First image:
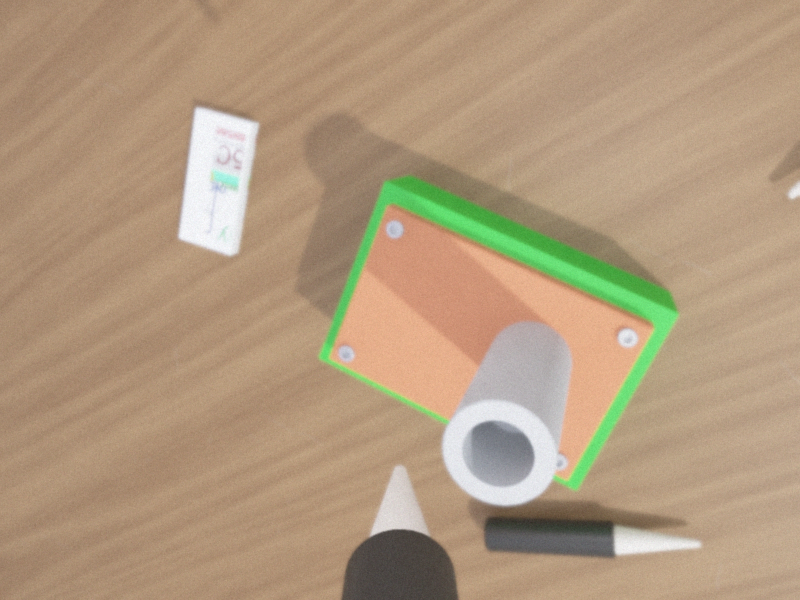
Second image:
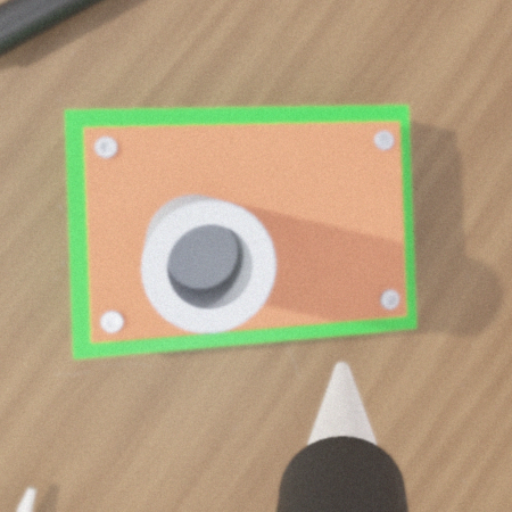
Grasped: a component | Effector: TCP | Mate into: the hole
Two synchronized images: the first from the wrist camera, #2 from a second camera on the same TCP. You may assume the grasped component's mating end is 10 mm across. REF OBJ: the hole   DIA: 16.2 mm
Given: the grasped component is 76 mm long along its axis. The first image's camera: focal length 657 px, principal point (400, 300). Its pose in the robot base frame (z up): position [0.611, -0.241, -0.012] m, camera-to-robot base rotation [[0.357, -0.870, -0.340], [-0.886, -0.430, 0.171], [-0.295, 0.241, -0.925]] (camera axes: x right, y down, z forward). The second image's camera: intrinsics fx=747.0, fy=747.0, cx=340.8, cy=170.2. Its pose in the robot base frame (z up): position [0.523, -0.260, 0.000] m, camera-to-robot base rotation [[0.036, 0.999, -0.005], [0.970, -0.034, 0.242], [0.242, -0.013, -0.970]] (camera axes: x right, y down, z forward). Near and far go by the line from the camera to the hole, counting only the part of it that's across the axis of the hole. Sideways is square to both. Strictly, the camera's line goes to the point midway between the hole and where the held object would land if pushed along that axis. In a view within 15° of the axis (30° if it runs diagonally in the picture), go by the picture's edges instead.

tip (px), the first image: (399, 471)
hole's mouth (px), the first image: (497, 454)
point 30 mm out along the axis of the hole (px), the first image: (471, 531)
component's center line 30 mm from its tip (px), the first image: (399, 582)
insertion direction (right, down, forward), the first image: [0.29, -0.24, 0.92]
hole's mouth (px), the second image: (210, 266)
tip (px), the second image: (342, 368)
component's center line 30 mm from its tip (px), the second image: (342, 496)
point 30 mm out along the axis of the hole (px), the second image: (224, 289)
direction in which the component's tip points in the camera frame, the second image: [0.00, -0.18, 0.98]
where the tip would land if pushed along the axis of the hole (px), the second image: (291, 318)
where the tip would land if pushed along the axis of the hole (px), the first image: (454, 381)
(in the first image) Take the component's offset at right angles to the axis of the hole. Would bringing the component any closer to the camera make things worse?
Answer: Yes
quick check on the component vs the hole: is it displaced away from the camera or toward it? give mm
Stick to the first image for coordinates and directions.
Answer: toward the camera, 11.3 mm
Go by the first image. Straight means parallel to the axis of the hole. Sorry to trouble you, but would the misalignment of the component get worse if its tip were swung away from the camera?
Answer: Yes
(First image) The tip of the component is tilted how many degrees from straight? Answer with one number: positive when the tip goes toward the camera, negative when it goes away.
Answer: -10°
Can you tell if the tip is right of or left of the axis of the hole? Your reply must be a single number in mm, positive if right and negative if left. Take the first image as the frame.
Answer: -15.0
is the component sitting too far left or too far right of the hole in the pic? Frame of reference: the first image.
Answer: too far left
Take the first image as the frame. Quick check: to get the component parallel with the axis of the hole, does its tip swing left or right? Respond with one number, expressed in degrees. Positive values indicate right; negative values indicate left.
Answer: +14
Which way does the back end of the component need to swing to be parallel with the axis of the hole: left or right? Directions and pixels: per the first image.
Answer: left
